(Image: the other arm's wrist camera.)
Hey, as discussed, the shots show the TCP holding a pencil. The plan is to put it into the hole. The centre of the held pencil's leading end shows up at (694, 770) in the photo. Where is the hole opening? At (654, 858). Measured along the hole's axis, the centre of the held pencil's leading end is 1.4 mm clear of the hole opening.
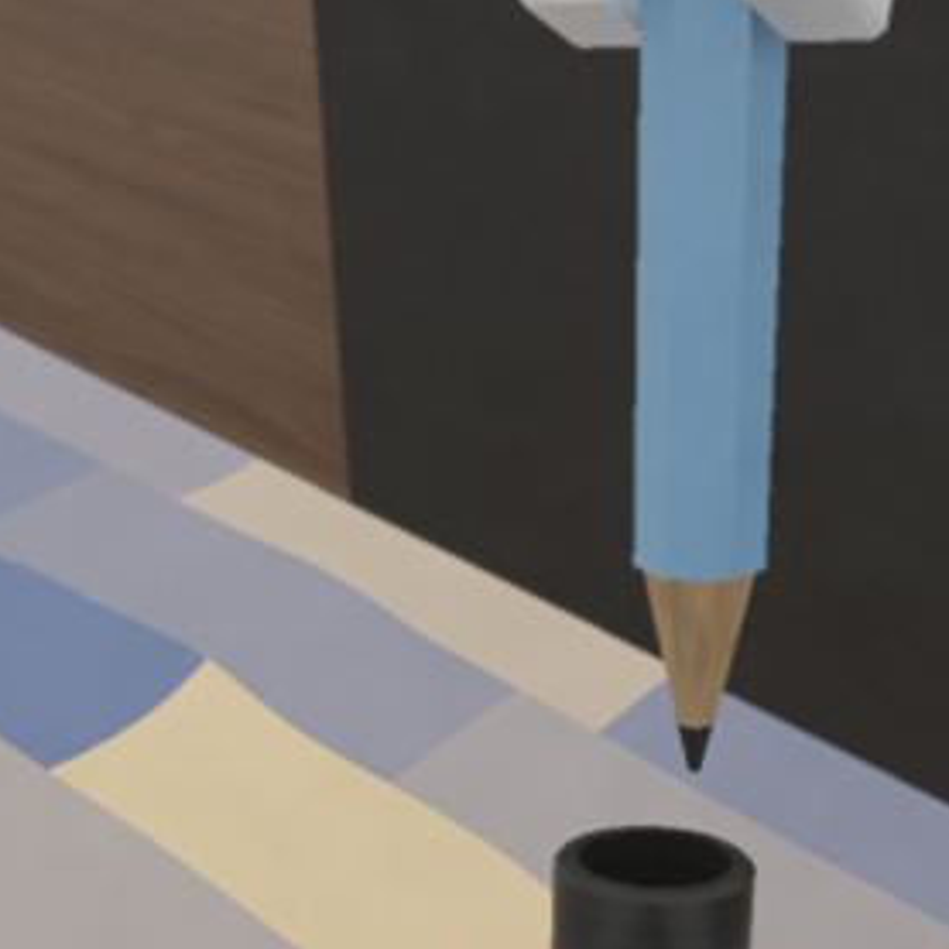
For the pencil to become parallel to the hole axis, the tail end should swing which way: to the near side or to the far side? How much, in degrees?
3 degrees to the far side

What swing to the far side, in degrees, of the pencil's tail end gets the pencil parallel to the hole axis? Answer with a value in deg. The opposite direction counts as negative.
3

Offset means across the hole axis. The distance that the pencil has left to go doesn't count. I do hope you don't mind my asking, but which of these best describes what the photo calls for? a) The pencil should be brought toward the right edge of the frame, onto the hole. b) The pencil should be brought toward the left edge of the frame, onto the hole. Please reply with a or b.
b

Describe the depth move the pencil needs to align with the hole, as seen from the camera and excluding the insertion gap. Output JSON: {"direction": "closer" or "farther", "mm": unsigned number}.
{"direction": "closer", "mm": 15.0}

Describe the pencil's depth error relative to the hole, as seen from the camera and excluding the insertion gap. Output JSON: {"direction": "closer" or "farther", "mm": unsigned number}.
{"direction": "farther", "mm": 15.0}
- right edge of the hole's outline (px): (732, 862)
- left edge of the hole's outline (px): (576, 853)
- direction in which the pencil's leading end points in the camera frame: [0.00, 0.94, 0.33]
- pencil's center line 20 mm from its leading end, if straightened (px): (708, 499)
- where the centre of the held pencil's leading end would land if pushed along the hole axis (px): (693, 788)
